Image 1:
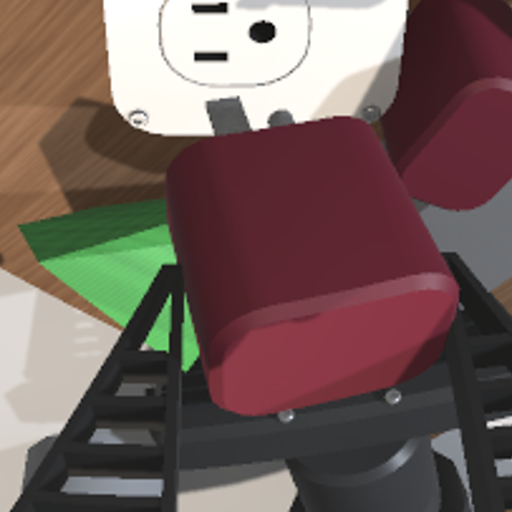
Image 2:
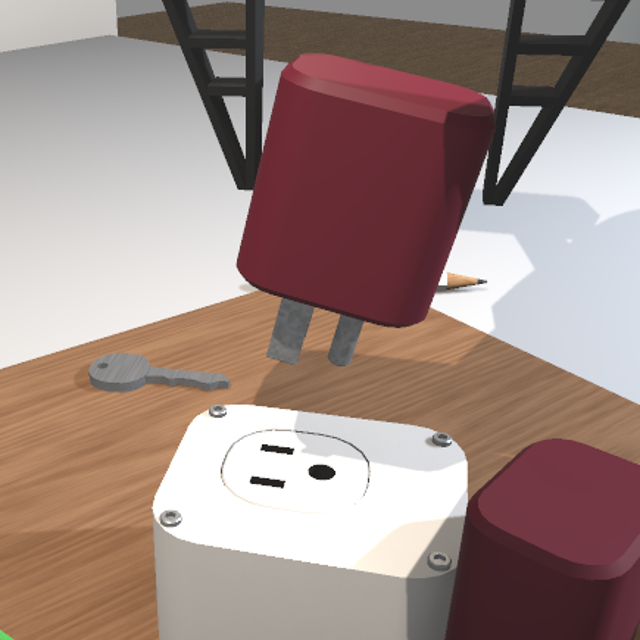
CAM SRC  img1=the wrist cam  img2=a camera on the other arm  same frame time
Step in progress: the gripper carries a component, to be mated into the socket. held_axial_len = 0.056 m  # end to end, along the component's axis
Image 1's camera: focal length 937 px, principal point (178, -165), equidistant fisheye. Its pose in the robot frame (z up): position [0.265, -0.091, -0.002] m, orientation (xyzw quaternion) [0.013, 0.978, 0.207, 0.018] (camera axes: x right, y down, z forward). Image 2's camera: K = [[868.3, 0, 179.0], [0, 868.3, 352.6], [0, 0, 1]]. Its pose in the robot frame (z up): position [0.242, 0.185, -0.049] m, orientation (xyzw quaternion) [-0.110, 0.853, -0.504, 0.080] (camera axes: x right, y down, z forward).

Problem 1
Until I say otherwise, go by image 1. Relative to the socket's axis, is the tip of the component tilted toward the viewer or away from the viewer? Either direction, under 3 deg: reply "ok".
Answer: ok
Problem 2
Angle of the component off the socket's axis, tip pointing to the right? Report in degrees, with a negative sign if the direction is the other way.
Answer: -12
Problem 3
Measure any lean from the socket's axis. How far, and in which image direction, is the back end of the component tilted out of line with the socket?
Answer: 12° to the right
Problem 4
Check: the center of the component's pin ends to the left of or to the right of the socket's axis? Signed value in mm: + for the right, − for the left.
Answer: 2.0
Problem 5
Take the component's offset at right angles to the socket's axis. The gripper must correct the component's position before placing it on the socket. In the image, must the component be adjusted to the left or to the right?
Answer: To the left
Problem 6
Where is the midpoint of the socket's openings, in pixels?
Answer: (234, 32)
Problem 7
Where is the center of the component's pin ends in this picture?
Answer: (248, 122)
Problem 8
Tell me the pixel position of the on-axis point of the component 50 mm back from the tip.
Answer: (327, 327)
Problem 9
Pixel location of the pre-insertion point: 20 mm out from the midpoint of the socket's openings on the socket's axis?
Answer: (236, 92)
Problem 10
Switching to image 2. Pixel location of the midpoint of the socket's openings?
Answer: (295, 468)
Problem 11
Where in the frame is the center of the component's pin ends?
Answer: (310, 353)
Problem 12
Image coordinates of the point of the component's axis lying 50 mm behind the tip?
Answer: (382, 115)
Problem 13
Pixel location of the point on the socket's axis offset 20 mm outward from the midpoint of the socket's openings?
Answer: (298, 391)
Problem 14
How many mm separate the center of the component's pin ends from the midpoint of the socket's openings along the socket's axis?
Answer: 29.4 mm
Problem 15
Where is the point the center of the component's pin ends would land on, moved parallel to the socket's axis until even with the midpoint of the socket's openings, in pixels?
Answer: (304, 469)
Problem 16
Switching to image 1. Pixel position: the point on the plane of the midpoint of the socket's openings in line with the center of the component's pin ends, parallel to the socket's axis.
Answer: (244, 31)
